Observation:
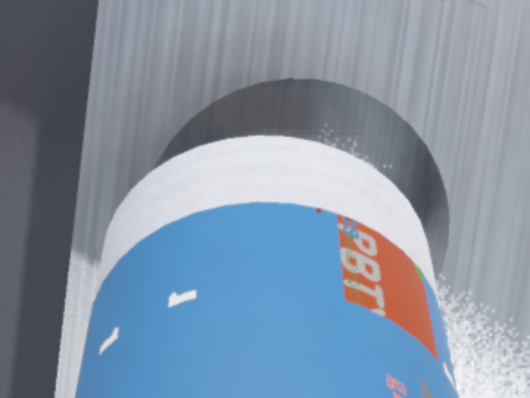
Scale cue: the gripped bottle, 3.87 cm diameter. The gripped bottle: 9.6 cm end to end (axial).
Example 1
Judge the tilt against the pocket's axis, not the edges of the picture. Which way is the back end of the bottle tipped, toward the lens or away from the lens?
Away from the lens

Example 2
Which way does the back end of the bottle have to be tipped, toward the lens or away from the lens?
Toward the lens

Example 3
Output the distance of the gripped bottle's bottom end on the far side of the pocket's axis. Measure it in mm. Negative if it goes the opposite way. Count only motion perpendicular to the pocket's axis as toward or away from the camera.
-2.5

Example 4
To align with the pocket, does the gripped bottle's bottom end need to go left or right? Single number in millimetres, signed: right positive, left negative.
+4.2

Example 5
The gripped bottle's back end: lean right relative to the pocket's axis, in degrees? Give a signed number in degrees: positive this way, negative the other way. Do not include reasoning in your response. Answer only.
-4
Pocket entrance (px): (295, 228)
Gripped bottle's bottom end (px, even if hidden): (265, 258)
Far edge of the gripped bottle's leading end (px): (281, 364)
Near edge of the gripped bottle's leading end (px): (247, 140)
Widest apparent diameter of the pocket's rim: 309 px
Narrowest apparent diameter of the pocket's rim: 292 px
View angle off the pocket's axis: 27°
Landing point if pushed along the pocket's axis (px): (261, 214)
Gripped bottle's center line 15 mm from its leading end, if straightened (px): (271, 330)
